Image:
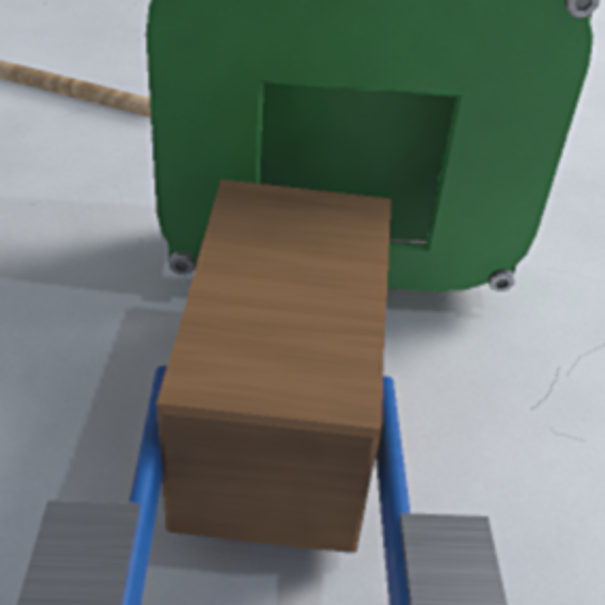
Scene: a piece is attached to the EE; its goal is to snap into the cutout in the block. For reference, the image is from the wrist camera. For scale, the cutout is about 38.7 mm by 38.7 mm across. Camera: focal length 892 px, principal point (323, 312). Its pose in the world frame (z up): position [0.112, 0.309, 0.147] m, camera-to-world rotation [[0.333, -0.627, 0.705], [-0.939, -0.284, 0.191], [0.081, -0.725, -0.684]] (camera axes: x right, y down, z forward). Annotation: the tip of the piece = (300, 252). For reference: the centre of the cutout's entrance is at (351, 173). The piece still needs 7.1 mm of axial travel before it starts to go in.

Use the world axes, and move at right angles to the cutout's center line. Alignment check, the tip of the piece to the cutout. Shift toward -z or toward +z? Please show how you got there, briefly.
Move to the right ≈ 11.2 mm, along [0.34, -0.93, 0.10]
Move away from the viewer ≈ -15.6 mm, along [0.03, -0.09, -1.00]
z: 11.2 × 0.1 + -15.6 × -1.0 = 16.7 mm
=> +z
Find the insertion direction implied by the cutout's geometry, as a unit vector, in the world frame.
[0.94, 0.35, 0.00]
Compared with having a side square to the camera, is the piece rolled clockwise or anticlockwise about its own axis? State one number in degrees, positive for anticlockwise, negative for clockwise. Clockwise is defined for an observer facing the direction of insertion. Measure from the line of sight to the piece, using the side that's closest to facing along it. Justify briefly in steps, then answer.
Across its tip, its midline runs from (226, 243) to (375, 260)
Square to the camera, that would run from (226, 240) to (374, 264)
So it's rolled about 3° anticlockwise
=> +3
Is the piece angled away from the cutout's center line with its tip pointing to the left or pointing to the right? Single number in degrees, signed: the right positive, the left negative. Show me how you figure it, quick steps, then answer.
Tip at (300, 252)
50 mm back along its center line: (273, 428)
If it were straight, that would be at (299, 431)
The difference has a component of 25.4 px to the left
At about 5.61 px/mm, that's 25.4 / 5.61 = 4.5 mm
Its back end leans asin(4.5 / 50) = 5° that way, so its tip points to the right
=> +5
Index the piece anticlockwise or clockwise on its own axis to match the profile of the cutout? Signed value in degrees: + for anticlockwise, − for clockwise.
0
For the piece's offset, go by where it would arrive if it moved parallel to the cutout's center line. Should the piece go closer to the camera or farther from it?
Closer
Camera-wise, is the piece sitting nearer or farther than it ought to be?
farther
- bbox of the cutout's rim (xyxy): [257, 85, 457, 248]
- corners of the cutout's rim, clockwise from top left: (263, 85), (457, 98), (426, 248), (257, 239)
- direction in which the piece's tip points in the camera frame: [0.08, -0.67, 0.73]
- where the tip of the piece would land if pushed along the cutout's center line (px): (301, 232)
